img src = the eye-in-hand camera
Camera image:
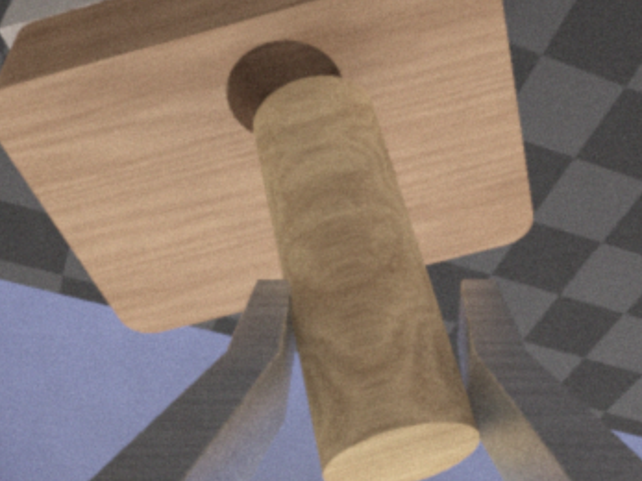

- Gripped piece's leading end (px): [314, 121]
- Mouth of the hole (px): [285, 93]
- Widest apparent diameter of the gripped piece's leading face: 122 px
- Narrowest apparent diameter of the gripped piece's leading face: 84 px
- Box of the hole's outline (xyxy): [226, 40, 343, 141]
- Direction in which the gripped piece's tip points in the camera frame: [-0.23, -0.79, 0.56]
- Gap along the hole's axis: 11.0 mm
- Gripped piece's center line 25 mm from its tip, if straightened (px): [323, 205]
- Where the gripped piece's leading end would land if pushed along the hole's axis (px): [311, 90]

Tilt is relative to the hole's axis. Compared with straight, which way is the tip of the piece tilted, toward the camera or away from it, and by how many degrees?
Toward the camera, 13°

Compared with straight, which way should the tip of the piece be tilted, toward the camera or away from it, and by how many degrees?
Away from the camera, 13°

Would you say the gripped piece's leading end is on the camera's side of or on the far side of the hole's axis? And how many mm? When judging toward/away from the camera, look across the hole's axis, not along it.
0.2 mm to the camera's side
